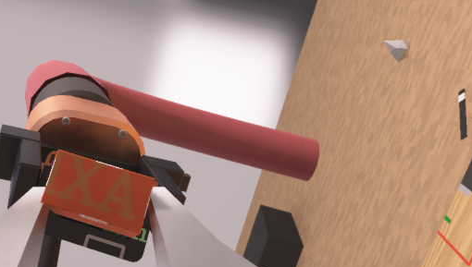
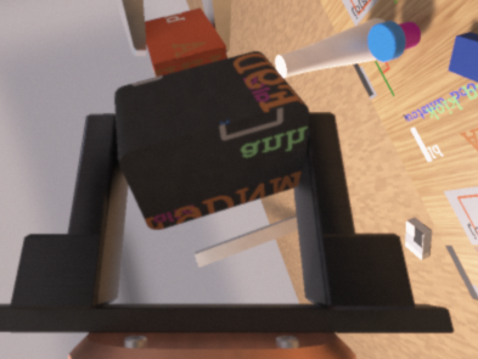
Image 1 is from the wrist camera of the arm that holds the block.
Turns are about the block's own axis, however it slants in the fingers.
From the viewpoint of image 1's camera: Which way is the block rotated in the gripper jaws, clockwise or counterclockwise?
Clockwise

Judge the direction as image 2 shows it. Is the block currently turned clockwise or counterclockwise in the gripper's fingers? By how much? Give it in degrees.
17° counterclockwise

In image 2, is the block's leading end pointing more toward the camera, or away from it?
Toward
